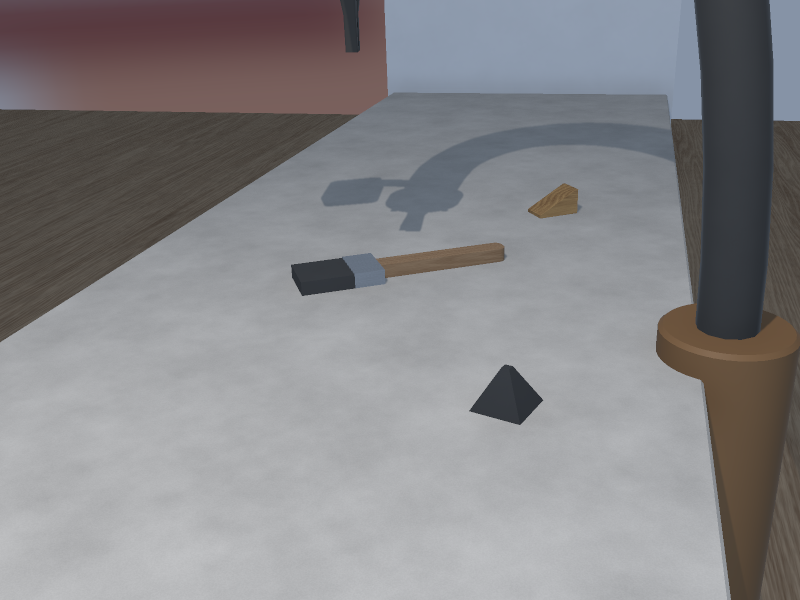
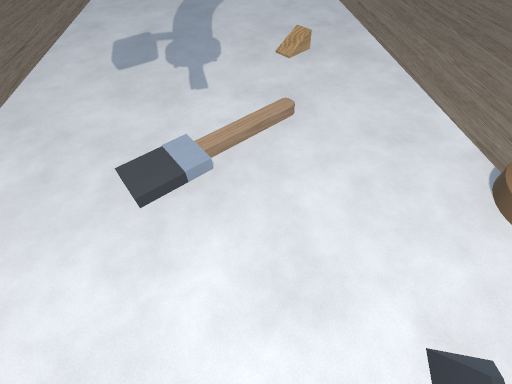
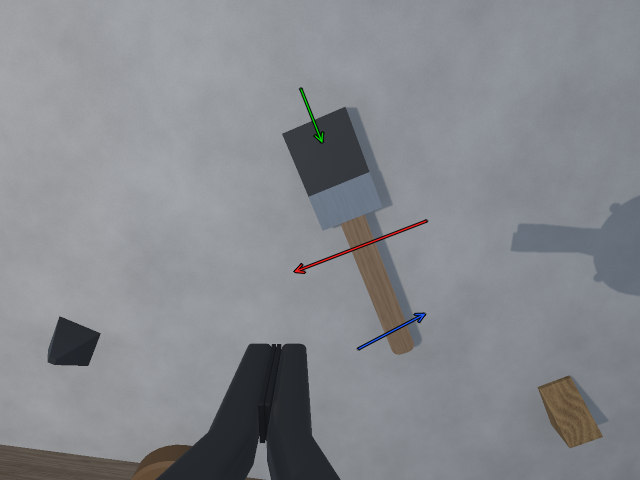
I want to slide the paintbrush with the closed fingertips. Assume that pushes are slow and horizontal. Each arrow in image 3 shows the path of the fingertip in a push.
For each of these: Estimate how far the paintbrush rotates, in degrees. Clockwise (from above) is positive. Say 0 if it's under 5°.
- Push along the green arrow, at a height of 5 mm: 0
